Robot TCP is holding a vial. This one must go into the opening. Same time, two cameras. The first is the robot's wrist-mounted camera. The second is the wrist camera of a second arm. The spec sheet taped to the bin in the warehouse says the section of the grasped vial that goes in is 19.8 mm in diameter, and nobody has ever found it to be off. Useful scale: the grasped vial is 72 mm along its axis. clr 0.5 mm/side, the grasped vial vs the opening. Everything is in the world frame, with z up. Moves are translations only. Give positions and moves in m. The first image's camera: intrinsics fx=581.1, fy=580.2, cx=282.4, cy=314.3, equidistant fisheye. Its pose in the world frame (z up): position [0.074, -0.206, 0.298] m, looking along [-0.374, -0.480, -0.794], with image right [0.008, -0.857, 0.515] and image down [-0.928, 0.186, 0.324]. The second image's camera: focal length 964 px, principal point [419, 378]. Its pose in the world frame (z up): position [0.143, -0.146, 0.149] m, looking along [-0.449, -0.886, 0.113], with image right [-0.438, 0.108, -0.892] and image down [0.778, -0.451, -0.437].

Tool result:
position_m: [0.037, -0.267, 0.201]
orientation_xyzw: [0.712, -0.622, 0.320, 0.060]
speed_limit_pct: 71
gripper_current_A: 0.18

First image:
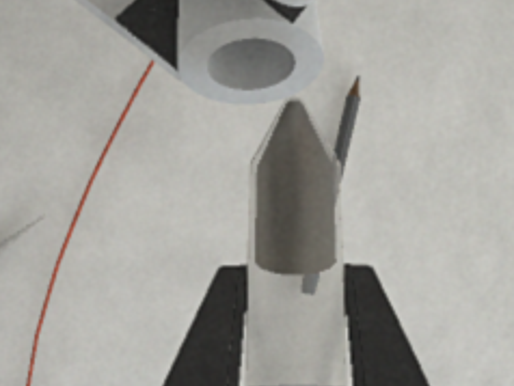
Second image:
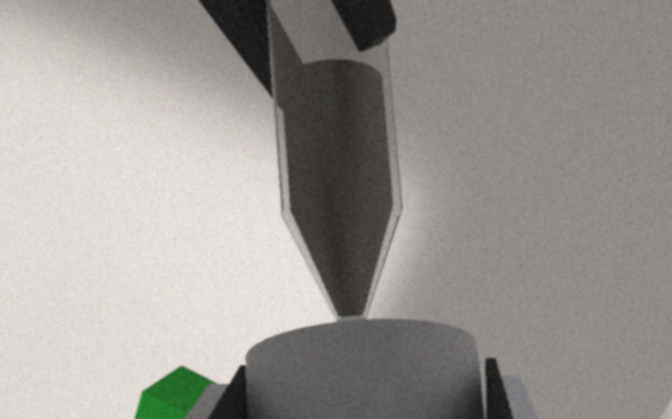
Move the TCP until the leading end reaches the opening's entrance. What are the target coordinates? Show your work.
Now at [0.037, -0.267, 0.201]
Move by [0.009, 0.008, -0.006]
x: 0.037 + 0.009 = 0.046
y: -0.267 + 0.008 = -0.259
z: 0.201 - 0.006 = 0.195
=> [0.046, -0.259, 0.195]
